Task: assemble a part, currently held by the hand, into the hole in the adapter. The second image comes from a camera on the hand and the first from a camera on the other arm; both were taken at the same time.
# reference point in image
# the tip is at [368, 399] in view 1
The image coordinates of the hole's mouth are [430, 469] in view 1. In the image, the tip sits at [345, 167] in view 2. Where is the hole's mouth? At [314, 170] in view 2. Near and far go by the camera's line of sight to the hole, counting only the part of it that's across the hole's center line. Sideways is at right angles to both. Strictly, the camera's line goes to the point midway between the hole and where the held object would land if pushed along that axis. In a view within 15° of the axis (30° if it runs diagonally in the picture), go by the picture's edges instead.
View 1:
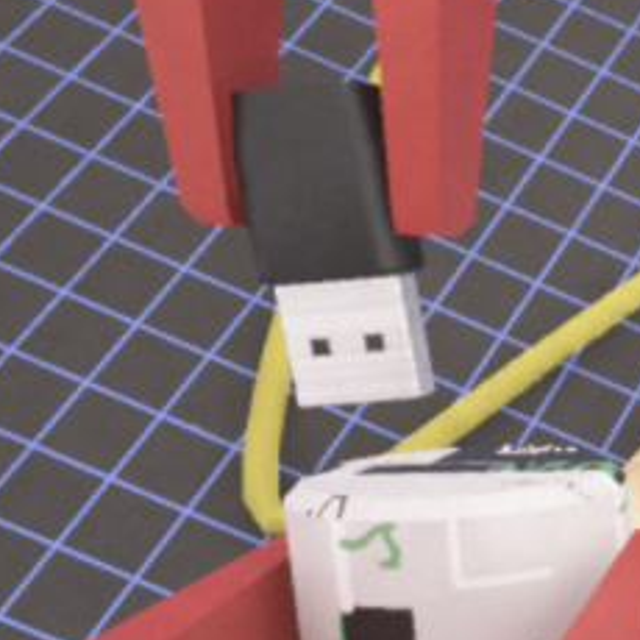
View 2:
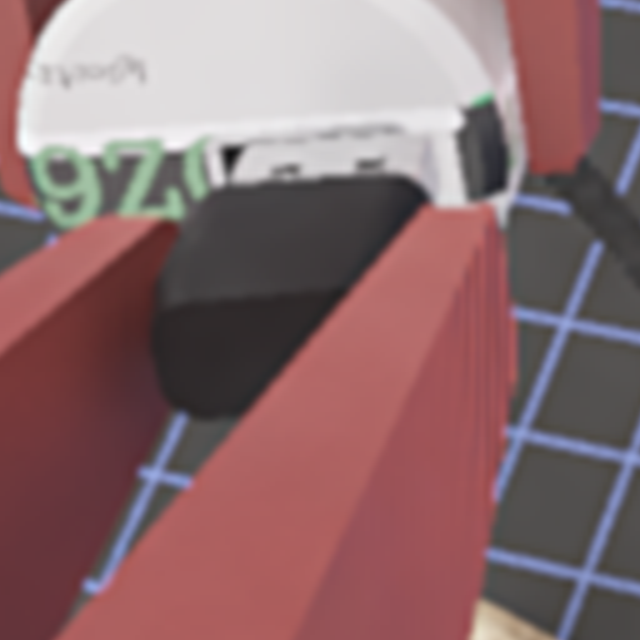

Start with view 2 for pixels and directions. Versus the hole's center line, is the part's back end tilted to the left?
no
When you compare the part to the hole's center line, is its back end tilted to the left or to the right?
right
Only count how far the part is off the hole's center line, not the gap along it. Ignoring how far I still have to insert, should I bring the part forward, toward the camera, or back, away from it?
I should bring it back.
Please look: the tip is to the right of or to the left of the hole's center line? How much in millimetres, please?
2 mm right
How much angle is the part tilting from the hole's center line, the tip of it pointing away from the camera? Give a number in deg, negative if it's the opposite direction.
3.6
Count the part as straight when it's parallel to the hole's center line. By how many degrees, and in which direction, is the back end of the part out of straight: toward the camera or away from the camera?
3.6°, toward the camera
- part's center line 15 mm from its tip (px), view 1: [338, 246]
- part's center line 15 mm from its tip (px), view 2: [312, 253]
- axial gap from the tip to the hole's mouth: 8 mm
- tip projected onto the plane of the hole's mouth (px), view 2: [368, 125]
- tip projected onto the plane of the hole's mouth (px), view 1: [376, 475]
